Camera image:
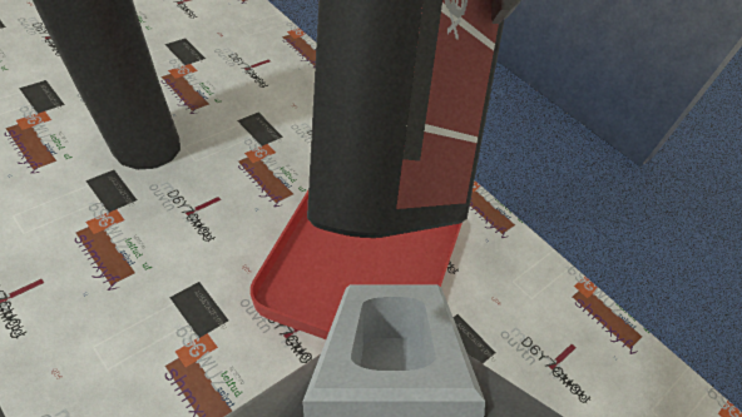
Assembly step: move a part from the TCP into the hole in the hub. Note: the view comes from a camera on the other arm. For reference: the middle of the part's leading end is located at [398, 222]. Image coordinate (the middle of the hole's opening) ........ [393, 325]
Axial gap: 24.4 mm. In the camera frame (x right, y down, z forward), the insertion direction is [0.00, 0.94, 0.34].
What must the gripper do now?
Swing the part's back end 7° left, pivoting on its leading end. Turn it 32° counterclockwise, as seen from its back end. Move the part 1.0 mm left and 3.1 mm to the far side. Then guide it straight in.
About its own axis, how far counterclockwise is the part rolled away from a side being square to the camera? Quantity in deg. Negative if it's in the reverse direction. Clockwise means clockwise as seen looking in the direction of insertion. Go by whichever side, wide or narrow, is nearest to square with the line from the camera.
-30
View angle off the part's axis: 81°
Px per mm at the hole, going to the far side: 1.5
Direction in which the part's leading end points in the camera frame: [-0.13, 0.92, 0.37]
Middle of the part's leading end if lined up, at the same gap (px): [393, 221]
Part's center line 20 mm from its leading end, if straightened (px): [398, 119]
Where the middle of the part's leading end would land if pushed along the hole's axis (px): [397, 330]
